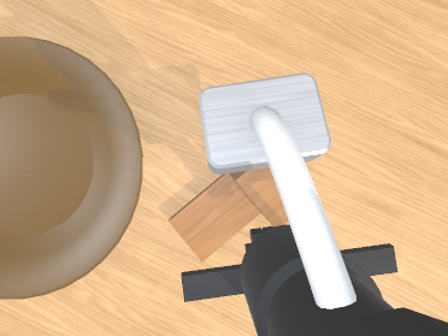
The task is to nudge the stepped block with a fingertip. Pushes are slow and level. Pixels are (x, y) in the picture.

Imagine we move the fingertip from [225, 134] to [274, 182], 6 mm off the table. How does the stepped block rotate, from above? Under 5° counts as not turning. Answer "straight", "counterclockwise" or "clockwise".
clockwise
